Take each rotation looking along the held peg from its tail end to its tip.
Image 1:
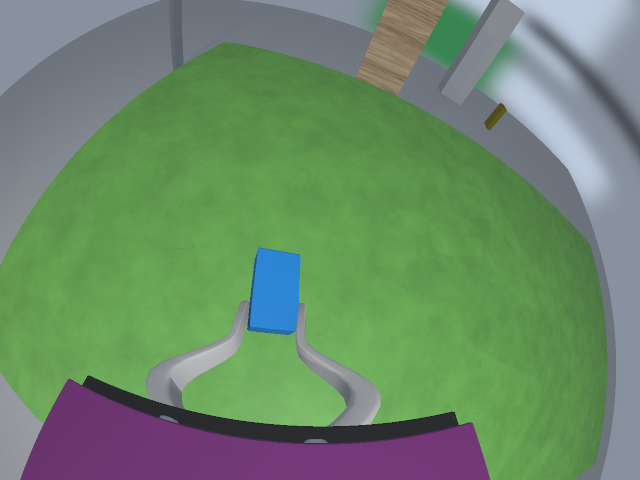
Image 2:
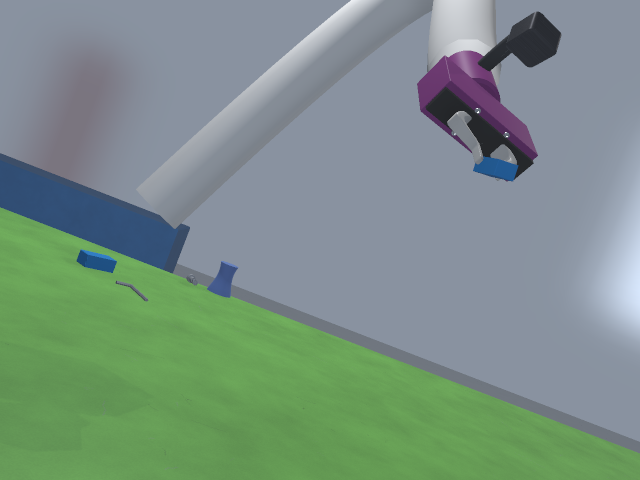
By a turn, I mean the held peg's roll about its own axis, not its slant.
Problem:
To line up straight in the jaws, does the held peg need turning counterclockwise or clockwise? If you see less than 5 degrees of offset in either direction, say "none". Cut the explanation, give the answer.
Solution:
Counterclockwise

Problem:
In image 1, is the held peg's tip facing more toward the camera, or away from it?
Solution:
Away
